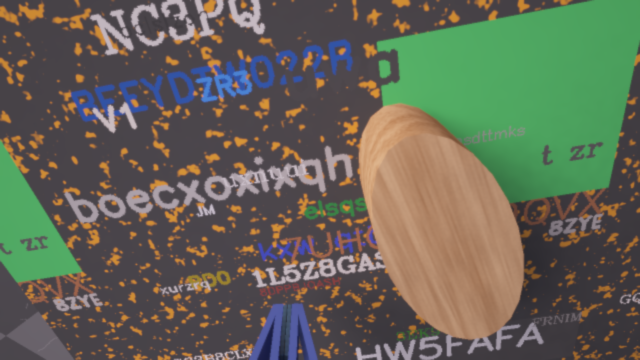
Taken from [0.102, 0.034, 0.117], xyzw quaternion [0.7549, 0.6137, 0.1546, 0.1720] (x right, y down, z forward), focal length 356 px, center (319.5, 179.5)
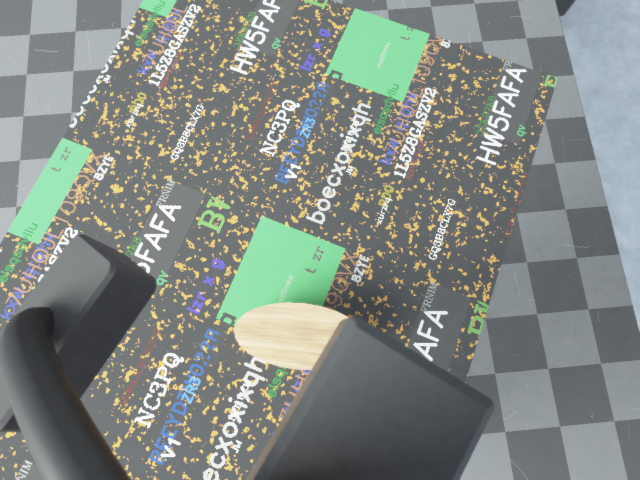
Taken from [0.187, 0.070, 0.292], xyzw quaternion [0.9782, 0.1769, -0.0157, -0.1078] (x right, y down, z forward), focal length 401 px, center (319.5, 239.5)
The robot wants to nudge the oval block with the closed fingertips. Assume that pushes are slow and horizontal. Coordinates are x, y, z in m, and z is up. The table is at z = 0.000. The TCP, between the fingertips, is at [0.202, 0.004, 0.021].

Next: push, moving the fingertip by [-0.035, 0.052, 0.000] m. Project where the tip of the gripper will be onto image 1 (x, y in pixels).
[420, 210]

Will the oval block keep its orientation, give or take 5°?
No

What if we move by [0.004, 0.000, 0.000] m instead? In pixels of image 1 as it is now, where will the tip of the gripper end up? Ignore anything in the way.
[290, 321]

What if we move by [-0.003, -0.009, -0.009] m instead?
[265, 294]
